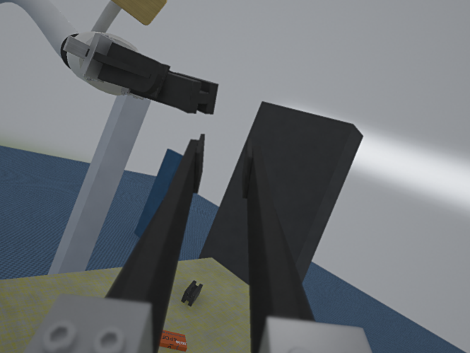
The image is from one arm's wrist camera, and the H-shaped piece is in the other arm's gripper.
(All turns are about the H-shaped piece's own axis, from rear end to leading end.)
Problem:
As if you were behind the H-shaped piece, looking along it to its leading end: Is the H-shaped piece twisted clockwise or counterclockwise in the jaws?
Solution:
Clockwise
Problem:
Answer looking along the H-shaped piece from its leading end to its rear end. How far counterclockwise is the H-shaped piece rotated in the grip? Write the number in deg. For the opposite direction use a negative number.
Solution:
18
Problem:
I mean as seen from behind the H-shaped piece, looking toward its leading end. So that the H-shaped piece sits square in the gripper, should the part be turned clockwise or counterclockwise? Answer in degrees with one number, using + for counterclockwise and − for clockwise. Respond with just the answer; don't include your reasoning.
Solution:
18
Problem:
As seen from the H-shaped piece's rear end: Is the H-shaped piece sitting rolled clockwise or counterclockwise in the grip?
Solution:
Clockwise
